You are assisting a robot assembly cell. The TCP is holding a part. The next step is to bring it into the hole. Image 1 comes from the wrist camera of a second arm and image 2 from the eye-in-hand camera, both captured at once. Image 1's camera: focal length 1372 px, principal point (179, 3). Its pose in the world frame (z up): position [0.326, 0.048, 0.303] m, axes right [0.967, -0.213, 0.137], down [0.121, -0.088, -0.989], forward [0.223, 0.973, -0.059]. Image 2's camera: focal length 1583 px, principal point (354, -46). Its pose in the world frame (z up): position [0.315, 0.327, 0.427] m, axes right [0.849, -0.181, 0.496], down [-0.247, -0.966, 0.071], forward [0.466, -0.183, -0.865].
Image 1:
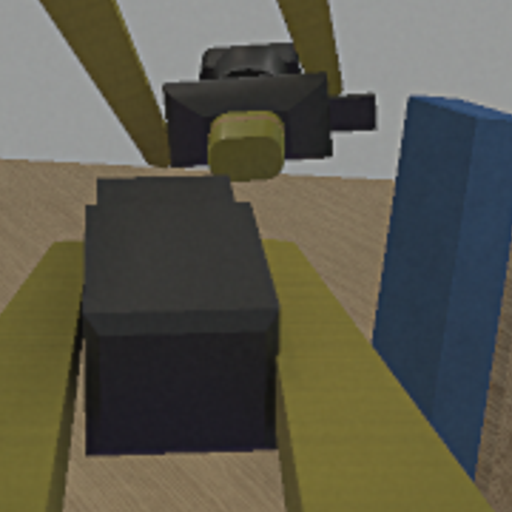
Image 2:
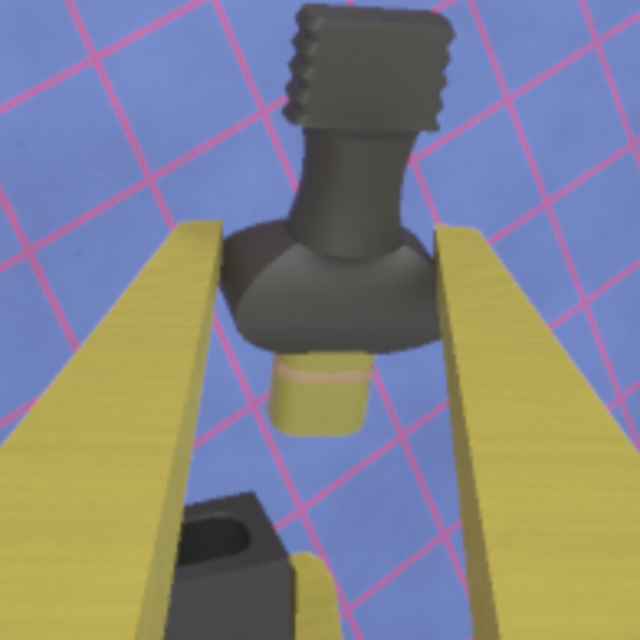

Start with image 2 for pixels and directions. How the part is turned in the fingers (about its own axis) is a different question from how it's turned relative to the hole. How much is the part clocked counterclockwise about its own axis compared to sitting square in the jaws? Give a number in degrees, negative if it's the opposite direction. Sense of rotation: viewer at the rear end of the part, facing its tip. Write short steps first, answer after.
Across its tip, its midline runs from (269, 420) to (358, 418)
Square in the fingers, that would run from (268, 413) to (360, 425)
So it's rolled about 16° counterclockwise
So: 16

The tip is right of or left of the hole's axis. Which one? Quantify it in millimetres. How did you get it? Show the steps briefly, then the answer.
Tip at (314, 419), hole at (199, 538)
Gap along the axis ≈ 15.2 mm
Pushed straight in, it lands at (312, 532)
Its miss has a component of 113.2 px right
Scale that way ≈ 8.46 px/mm
Offset = 113.2 / 8.46 = 13.4 mm
So: 13.4 mm right

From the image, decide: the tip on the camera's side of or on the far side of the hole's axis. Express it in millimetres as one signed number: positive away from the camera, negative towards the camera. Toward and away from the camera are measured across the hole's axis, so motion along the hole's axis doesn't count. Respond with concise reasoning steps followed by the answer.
Image 2: tip at (314, 419), hole at (199, 538)
Image 1: tip at (245, 159), hole at (163, 224)
Let g be the gap along the axis, d the offset away from image 2's camera, and s the offset to the right in image 2
s ≈ 13.4 mm
In image 2 it looks 12.5 mm out along the axis: 0.81 g + 0.58 d - 0.02 s = 12.5
In image 1 it looks 7.9 mm out along the axis: 0.4 g - 0.9 d + 0.19 s = 7.9
Solving: g = 15.2 mm, d = 0.8 mm
So: 0.8

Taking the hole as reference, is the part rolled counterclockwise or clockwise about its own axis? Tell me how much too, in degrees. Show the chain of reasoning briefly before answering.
Across its tip, its midline runs from (269, 420) to (358, 418)
Matched to the hole, that would run from (270, 423) to (357, 416)
So it's rolled about 6° clockwise
So: 6 degrees clockwise

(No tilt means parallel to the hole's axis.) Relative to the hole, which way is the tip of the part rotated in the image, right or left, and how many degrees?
Left, 7 degrees

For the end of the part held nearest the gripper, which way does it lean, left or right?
right
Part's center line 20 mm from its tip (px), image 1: (248, 113)
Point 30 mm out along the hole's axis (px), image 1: (154, 149)
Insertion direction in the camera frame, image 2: [-0.02, 0.96, 0.27]
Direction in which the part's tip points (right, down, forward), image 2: [-0.14, 0.96, 0.24]
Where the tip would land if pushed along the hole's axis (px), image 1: (257, 198)

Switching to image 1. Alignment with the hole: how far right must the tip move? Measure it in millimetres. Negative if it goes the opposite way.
-13.4
